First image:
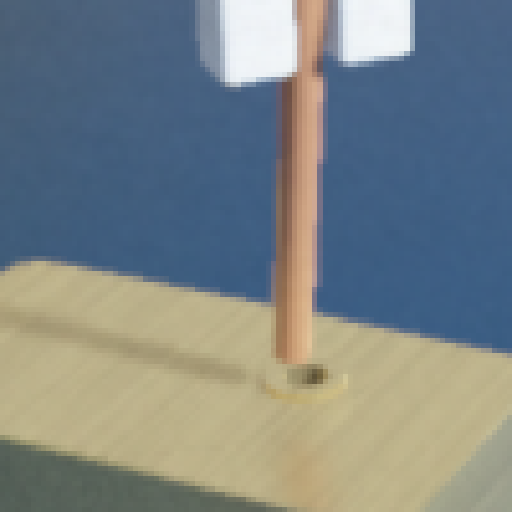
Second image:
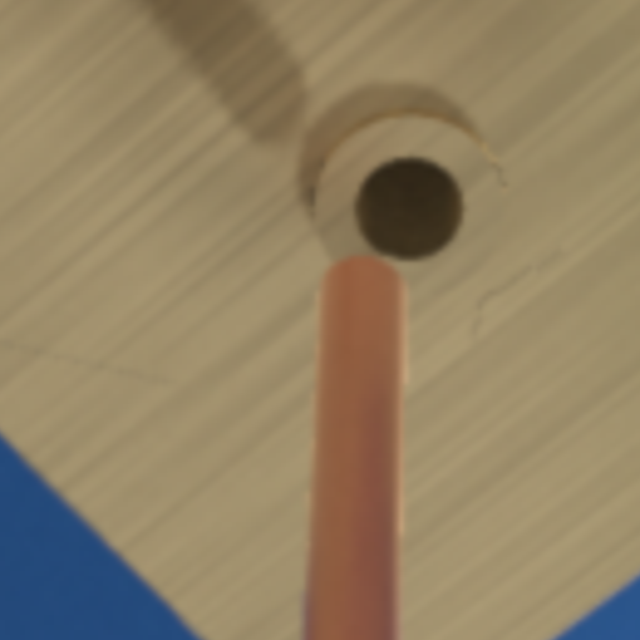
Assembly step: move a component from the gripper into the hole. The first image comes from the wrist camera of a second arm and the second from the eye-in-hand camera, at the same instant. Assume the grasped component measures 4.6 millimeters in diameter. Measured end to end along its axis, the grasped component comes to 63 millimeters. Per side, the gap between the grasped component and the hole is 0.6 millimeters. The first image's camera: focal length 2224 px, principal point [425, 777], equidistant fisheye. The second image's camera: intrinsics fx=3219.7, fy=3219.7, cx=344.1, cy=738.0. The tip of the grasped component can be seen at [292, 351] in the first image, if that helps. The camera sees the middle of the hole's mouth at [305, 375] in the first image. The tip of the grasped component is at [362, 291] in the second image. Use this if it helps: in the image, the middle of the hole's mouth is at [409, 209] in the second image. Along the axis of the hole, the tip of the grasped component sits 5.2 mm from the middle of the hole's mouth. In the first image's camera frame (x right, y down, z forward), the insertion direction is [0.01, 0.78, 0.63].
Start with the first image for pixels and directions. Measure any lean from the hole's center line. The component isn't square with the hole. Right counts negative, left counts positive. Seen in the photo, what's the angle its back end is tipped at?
-3°
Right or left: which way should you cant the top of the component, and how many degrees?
Left, 3 degrees
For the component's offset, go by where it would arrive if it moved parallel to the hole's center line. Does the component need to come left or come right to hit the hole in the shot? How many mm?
Right, 1.5 mm
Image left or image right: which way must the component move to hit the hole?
Image right
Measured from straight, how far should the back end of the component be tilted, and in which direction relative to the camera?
15°, away from the camera
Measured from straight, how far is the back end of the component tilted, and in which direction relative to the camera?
15°, toward the camera
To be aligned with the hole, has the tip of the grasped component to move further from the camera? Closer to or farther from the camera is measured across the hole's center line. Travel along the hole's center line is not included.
Yes
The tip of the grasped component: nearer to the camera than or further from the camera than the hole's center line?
Nearer
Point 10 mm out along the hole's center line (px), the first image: [302, 303]
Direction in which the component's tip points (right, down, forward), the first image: [-0.07, 0.59, 0.81]
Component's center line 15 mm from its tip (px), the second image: [356, 473]
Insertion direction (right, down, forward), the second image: [-0.01, -0.47, 0.88]
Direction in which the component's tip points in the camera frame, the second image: [0.02, -0.69, 0.72]
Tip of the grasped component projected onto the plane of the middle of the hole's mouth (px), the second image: [361, 257]
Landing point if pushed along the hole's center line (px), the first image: [293, 389]
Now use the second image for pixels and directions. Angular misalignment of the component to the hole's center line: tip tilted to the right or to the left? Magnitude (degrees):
3 degrees right
